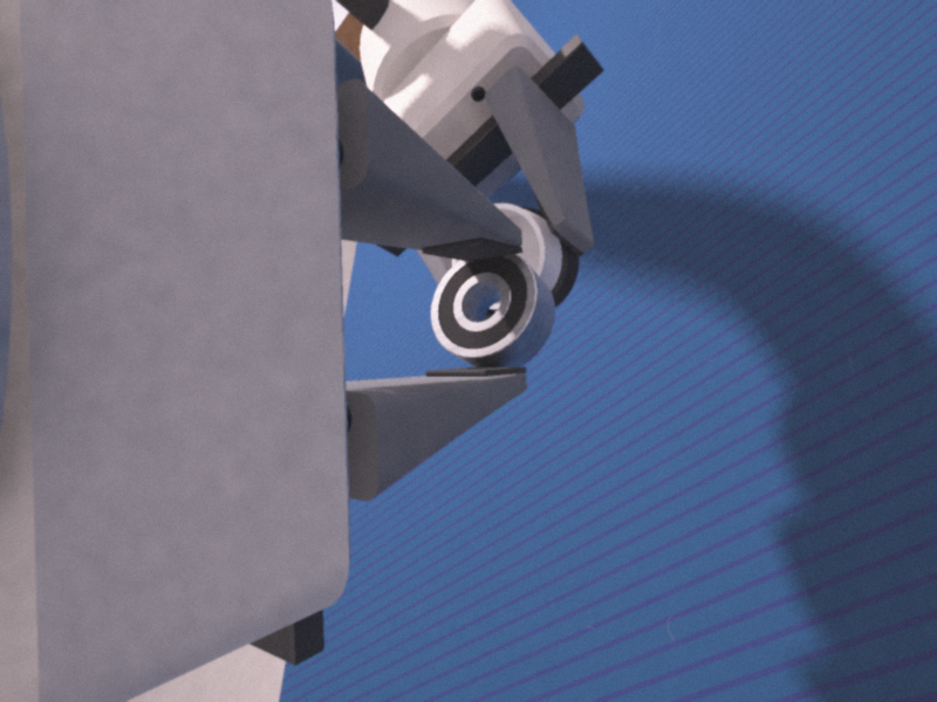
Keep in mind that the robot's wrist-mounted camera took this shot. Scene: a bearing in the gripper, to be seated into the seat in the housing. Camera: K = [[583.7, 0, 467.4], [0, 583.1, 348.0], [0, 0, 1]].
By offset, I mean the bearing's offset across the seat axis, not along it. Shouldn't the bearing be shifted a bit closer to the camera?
No
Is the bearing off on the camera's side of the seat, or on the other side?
the camera's side
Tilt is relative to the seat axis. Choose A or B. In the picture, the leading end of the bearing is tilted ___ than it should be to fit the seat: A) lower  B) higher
A
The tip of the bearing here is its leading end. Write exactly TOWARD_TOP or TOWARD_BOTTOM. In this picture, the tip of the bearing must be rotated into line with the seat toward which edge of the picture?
TOWARD_TOP
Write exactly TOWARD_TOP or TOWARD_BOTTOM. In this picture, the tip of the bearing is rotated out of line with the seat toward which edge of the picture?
TOWARD_BOTTOM
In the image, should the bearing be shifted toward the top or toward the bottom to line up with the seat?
Toward the top
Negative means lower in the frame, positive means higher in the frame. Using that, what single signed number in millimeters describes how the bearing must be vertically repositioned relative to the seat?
+16.3 mm
